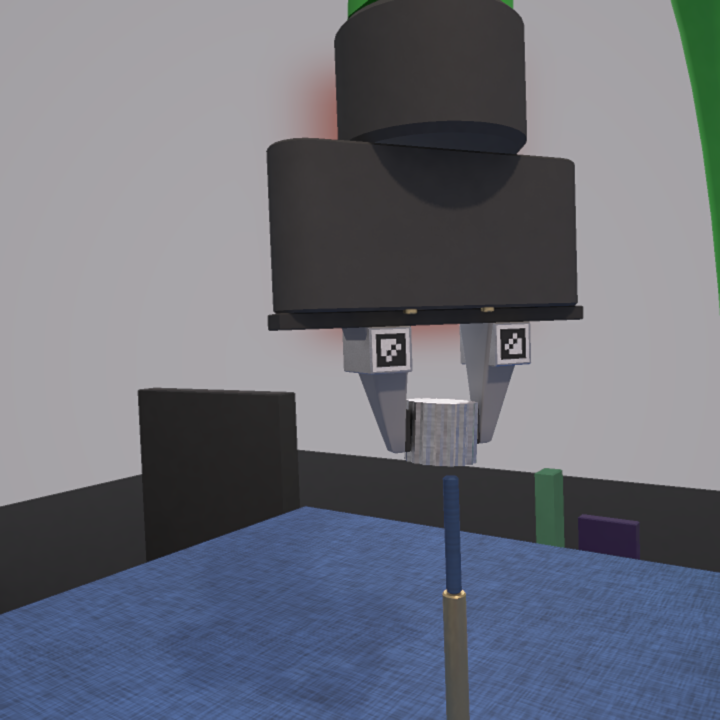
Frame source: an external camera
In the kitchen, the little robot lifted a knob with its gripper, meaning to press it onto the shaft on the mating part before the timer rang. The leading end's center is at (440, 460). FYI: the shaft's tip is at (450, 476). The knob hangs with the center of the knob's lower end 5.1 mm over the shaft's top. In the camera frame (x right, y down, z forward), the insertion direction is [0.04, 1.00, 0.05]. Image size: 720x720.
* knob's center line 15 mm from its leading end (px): (441, 422)
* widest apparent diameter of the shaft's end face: 12 px
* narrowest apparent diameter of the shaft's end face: 3 px
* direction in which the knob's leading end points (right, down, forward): [-0.03, 1.00, 0.01]
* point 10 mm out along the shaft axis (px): (449, 450)
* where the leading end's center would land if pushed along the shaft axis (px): (440, 473)
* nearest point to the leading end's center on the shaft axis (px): (450, 463)
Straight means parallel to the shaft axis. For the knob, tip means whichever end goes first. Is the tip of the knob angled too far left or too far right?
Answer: Too far left
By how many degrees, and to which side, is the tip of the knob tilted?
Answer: 4° to the left
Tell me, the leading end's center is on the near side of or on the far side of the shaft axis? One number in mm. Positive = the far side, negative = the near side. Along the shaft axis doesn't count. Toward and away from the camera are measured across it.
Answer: 5.9
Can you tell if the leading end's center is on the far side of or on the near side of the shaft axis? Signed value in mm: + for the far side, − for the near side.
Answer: 5.9
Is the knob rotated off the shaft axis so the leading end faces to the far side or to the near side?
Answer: near side
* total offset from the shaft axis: 7.0 mm
